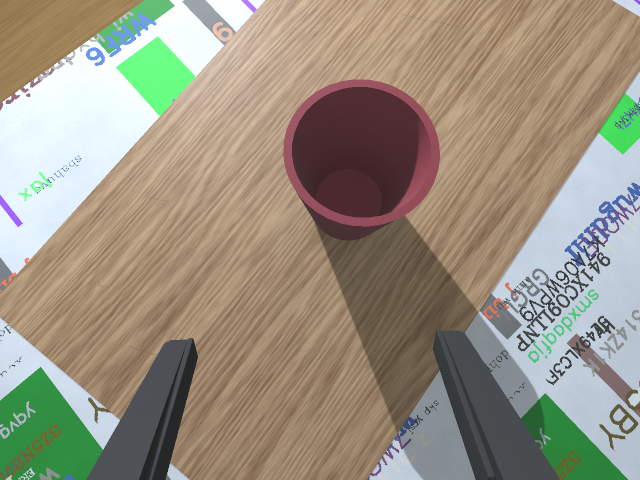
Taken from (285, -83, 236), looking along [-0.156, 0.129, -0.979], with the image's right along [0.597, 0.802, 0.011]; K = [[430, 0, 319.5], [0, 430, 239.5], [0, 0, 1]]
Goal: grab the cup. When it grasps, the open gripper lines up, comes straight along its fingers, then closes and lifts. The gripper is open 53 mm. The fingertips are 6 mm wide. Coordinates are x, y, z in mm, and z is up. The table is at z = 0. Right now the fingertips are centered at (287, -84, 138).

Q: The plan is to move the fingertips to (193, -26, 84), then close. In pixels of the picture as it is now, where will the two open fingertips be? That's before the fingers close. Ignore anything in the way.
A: (224, 53) and (358, 50)

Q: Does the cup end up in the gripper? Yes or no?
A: No

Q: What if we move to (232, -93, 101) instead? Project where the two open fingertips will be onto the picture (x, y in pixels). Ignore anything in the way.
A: (110, 218) and (274, 214)

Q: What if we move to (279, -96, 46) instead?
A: (220, 339) and (343, 335)
